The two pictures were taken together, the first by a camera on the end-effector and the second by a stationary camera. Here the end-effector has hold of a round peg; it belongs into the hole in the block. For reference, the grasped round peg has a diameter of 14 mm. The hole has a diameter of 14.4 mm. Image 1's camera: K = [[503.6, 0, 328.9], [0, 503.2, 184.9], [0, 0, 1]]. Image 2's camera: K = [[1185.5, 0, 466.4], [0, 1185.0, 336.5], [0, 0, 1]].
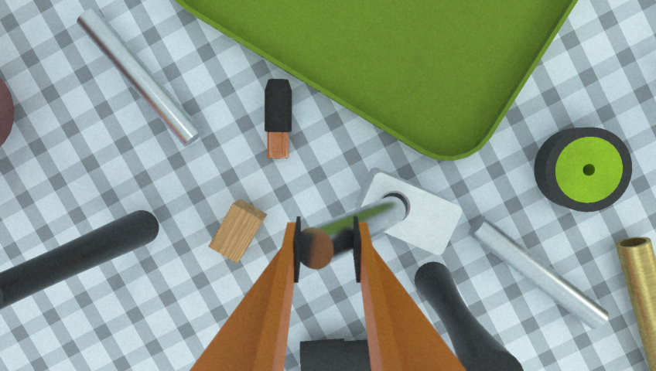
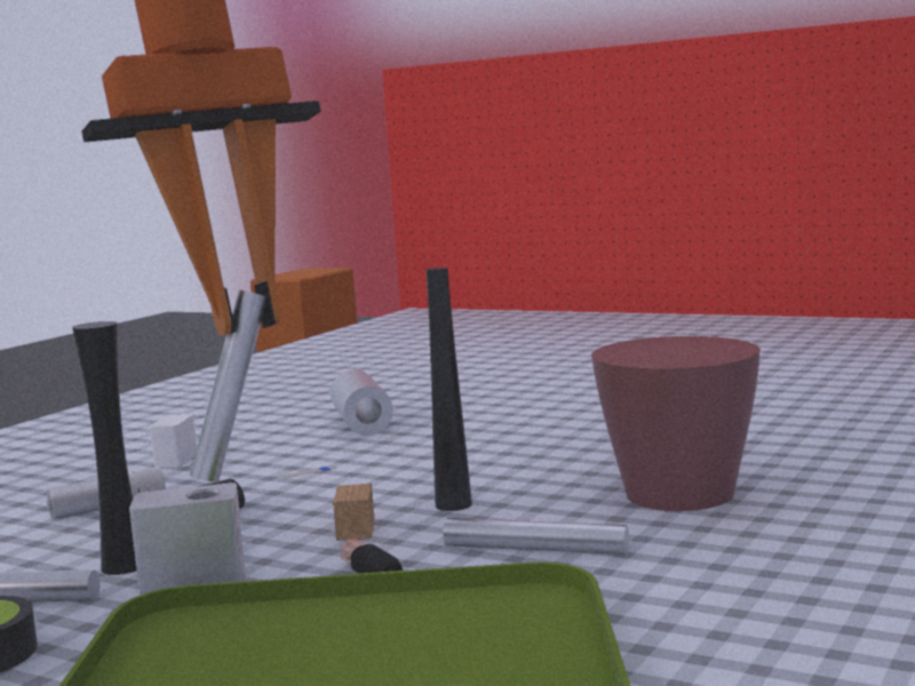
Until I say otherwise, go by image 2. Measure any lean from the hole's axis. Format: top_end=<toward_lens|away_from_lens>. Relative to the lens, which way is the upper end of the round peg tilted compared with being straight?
top_end=away_from_lens

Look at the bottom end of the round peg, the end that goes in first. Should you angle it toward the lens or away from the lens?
away

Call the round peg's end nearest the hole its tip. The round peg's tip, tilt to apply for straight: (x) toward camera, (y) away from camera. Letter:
y

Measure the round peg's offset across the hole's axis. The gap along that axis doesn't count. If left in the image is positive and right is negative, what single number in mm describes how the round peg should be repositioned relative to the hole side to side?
+1.5 mm

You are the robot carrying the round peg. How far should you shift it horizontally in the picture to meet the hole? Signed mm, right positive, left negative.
-1.5 mm

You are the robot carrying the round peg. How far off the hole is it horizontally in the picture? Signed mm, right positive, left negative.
+1.5 mm

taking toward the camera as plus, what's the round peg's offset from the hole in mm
-1.2 mm

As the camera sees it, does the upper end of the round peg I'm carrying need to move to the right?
No

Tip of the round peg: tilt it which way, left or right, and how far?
20° to the right
